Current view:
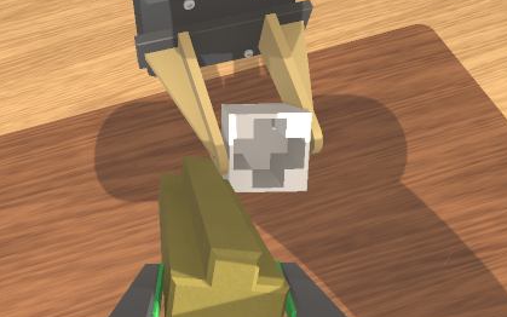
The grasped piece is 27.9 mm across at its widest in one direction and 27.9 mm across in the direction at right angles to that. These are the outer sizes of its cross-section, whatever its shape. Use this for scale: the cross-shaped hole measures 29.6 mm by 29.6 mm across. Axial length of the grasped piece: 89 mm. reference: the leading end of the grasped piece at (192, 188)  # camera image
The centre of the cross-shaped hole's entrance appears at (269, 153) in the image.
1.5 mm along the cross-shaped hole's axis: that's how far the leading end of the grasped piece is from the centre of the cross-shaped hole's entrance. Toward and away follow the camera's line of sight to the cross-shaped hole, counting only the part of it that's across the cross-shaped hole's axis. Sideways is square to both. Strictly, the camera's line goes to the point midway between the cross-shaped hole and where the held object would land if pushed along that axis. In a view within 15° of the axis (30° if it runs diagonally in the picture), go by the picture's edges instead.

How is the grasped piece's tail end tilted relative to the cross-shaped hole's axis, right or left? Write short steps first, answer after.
Tip at (192, 188)
50 mm back along its center line: (207, 238)
If it were straight, that would be at (199, 237)
The difference has a component of 7.6 px right
At about 3.16 px/mm, that's 7.6 / 3.16 = 2.4 mm
Its tail end leans asin(2.4 / 50) = 3° that way, so its tip points left
So: Right
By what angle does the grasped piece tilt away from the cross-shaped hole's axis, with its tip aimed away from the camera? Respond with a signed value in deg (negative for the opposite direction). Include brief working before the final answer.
If it were straight, the grasped piece would be seen about 18° from end-on
It's seen about 19° from end-on
Its tail end leans 19 - 18 = 1° away from the camera, so its tip points toward the camera
So: -1
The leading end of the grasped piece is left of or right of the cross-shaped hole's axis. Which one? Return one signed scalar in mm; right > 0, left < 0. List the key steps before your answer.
Tip at (192, 188), cross-shaped hole at (269, 153)
Gap along the axis ≈ 1.5 mm
Pushed straight in, it lands at (192, 187)
Its miss has a component of 83.4 px left
Scale that way ≈ 2.4 px/mm
Offset = 83.4 / 2.4 = 34.8 mm
So: -34.8
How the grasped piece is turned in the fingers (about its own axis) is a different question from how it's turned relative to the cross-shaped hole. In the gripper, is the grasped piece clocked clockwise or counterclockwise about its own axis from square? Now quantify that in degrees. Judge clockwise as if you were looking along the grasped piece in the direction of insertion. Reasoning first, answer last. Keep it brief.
Across its tip, its midline runs from (162, 185) to (222, 191)
Square in the fingers, that would run from (162, 190) to (223, 186)
So it's rolled about 10° clockwise
So: Clockwise, 10 degrees
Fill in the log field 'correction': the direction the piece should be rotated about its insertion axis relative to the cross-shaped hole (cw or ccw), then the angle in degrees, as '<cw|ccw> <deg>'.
ccw 8
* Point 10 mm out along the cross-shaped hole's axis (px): (274, 159)
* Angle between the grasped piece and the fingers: 7 degrees
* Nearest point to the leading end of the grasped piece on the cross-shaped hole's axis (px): (269, 154)
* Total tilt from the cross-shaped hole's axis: 3 degrees
